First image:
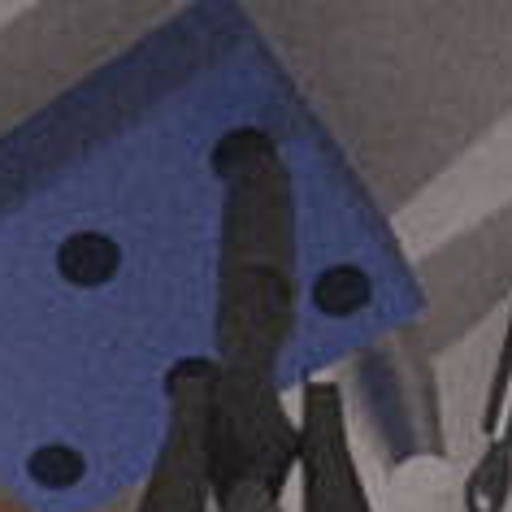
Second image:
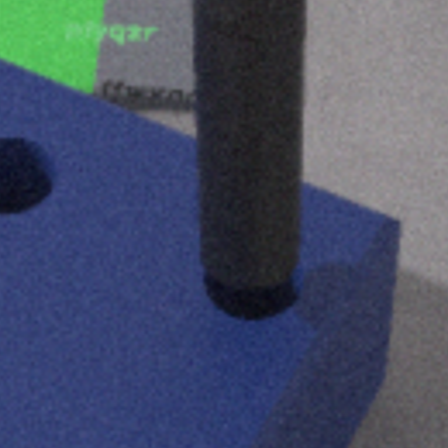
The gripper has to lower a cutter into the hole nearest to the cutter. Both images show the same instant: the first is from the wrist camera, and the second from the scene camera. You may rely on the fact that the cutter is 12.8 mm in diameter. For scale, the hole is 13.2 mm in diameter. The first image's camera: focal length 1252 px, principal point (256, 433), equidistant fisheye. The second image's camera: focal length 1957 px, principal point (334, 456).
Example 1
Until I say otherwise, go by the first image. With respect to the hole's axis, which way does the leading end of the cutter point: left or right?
Right
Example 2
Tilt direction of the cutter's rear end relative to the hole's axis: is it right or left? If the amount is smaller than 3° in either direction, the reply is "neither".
Left
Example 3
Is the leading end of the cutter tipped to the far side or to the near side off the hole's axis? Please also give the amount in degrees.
Far side, 6°
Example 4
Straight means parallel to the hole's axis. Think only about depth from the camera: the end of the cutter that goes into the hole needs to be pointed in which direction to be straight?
Toward the camera
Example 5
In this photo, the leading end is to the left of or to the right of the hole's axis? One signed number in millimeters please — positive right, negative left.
1
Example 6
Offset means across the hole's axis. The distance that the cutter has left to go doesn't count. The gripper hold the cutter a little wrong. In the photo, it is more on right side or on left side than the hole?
Right side
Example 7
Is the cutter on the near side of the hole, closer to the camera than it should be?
No
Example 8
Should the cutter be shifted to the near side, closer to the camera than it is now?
Yes
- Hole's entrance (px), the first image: (244, 157)
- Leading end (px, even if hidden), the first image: (258, 180)
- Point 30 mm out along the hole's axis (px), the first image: (264, 228)
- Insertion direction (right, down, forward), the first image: [-0.12, -0.60, 0.79]
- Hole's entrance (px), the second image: (253, 278)
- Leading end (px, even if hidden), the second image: (250, 259)
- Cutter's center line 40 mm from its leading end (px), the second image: (249, 7)
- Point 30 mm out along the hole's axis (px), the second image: (253, 131)
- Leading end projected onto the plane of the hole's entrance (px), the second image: (250, 292)
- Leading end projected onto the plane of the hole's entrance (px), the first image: (253, 164)
